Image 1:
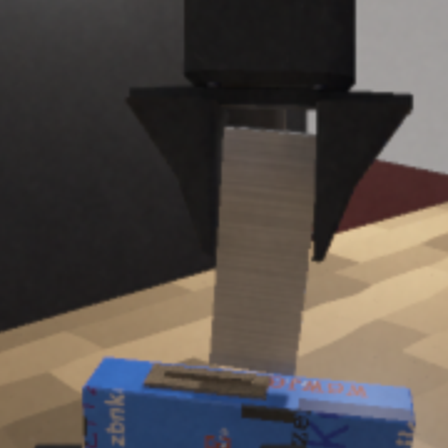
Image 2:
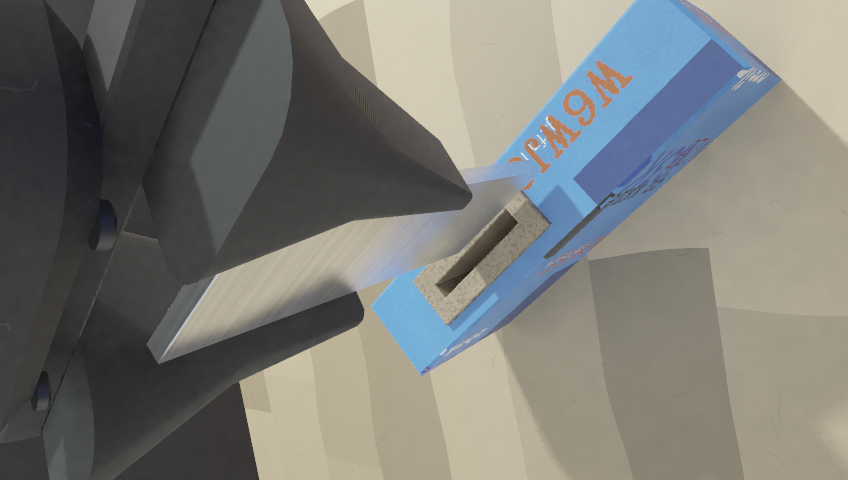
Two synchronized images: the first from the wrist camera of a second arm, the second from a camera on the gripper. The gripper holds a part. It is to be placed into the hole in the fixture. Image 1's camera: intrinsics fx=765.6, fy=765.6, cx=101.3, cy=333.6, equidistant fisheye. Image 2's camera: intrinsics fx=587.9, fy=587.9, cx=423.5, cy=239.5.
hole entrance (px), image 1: (207, 378)
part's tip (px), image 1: (252, 368)
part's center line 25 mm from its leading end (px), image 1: (258, 303)
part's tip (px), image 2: (492, 208)
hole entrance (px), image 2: (474, 256)
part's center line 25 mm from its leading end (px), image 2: (439, 223)
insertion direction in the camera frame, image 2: [0.59, -0.17, 0.79]
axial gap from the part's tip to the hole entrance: 3.9 mm
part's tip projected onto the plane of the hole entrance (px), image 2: (500, 206)
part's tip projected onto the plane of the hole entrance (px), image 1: (251, 378)
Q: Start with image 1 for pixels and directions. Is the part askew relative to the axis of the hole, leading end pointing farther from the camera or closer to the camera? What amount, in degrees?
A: 2 degrees farther
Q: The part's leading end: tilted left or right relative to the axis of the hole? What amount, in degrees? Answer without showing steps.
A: 2 degrees left
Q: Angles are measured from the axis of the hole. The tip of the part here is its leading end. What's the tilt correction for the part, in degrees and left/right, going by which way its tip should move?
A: 2° right
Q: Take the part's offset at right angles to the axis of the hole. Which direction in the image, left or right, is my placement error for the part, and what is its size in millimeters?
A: Right, 15.7 mm
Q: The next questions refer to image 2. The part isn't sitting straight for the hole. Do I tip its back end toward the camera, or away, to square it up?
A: Away
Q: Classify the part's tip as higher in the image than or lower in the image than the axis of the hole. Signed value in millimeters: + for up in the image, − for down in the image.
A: 10.0
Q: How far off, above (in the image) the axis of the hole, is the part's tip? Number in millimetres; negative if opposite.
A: 10.0
